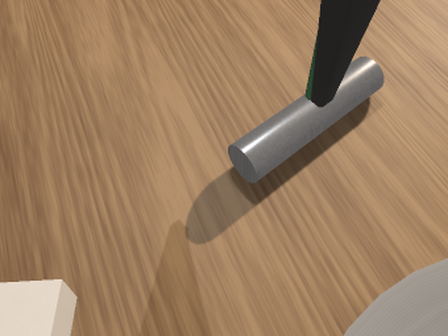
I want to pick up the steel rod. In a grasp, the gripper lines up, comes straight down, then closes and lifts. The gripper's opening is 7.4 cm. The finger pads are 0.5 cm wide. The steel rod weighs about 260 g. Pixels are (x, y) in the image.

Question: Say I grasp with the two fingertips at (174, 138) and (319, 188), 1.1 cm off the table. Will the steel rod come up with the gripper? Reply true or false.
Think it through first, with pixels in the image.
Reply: Way in: clear.
The fingers overlap it by 1.1 cm from their tips.
They meet a corner or a slope.
That's too steep for friction to hold.
Answer: false
